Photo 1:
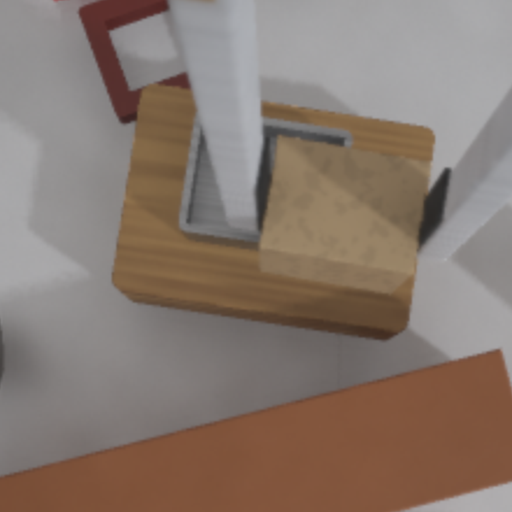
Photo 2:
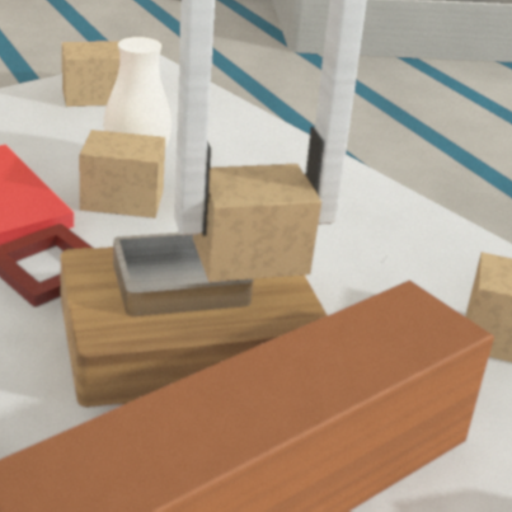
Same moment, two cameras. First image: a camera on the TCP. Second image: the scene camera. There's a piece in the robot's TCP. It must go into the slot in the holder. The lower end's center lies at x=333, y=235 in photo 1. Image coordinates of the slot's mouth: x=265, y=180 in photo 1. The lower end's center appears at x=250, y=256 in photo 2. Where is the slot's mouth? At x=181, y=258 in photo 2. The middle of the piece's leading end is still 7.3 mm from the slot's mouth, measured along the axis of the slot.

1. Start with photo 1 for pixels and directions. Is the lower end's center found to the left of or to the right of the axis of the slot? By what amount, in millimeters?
right, 16.7 mm
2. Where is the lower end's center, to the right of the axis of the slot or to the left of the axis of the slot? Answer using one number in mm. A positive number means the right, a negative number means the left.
16.7
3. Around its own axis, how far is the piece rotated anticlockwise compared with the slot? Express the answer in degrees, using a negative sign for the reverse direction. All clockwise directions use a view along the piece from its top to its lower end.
-1.1
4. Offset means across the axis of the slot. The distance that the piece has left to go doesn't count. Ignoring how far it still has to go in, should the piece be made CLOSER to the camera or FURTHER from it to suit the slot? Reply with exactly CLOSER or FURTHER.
FURTHER
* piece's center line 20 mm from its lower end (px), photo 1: x=343, y=209
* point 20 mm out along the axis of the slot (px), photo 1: x=265, y=146
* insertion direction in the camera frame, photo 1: [-0.02, 0.03, 1.00]
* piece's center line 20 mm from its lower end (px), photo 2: x=257, y=195
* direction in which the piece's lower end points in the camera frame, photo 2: [-0.06, 0.87, 0.49]
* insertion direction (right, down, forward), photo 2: [-0.06, 0.88, 0.47]
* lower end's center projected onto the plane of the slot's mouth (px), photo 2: x=248, y=278
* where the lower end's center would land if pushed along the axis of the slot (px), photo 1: x=330, y=244
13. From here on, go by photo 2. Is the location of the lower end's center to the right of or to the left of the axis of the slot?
right
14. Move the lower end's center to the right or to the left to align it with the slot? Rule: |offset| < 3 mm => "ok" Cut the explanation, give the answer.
left
